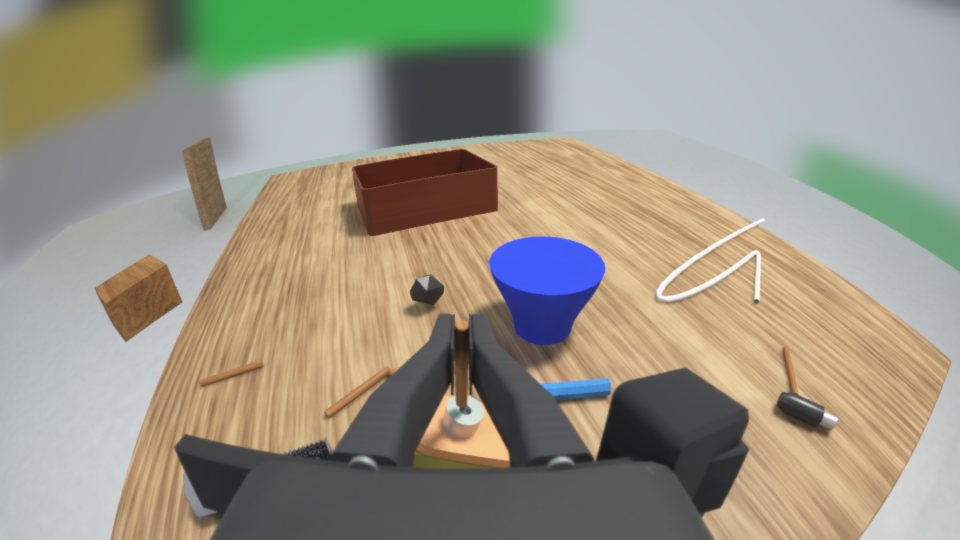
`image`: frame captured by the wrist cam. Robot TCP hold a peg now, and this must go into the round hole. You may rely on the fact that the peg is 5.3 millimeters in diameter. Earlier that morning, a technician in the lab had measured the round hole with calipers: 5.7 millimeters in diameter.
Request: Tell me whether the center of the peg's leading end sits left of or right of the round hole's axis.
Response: Left
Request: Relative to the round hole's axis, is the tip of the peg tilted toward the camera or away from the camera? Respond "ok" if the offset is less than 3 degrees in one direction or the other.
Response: Away
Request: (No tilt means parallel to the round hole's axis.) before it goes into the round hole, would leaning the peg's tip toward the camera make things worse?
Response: no
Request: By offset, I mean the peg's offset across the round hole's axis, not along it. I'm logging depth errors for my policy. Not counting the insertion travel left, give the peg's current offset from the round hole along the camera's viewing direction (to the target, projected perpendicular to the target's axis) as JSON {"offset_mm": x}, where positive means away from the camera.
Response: {"offset_mm": -2.8}
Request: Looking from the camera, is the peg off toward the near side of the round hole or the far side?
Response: Near side
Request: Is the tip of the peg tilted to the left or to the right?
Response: The tip is tilted to the right.
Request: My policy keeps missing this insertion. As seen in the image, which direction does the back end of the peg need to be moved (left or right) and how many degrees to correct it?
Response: Right, 11 degrees
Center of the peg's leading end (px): (461, 402)
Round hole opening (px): (465, 409)
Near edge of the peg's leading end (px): (459, 407)
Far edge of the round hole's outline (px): (467, 405)
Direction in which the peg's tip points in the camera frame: [-0.03, 0.79, 0.61]
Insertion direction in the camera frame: [-0.26, 0.83, 0.49]
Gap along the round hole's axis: 6.6 mm
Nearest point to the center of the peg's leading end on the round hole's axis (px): (469, 400)
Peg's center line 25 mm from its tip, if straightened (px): (476, 366)
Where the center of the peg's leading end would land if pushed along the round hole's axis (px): (458, 411)
